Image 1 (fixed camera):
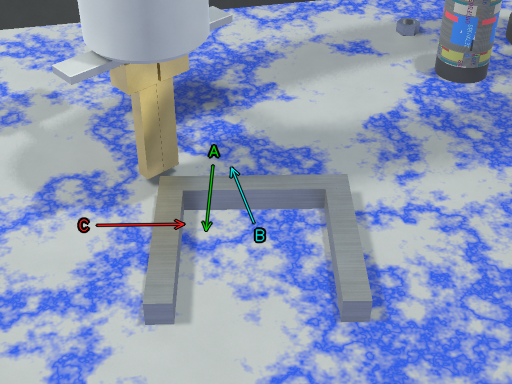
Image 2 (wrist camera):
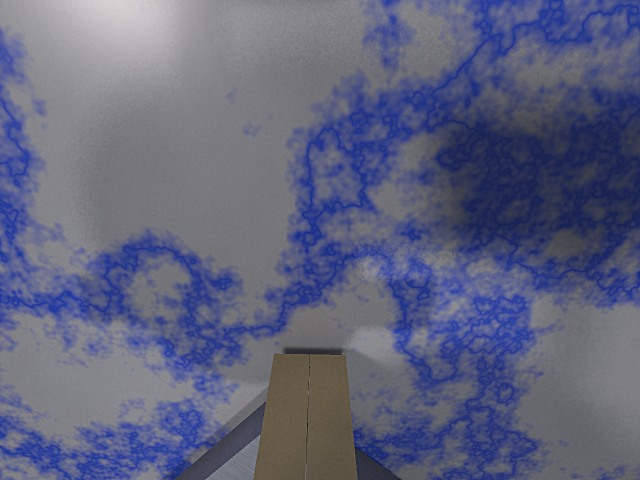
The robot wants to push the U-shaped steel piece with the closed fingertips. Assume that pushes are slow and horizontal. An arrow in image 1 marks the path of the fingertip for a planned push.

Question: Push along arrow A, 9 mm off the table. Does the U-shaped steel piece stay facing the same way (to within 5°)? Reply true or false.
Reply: false
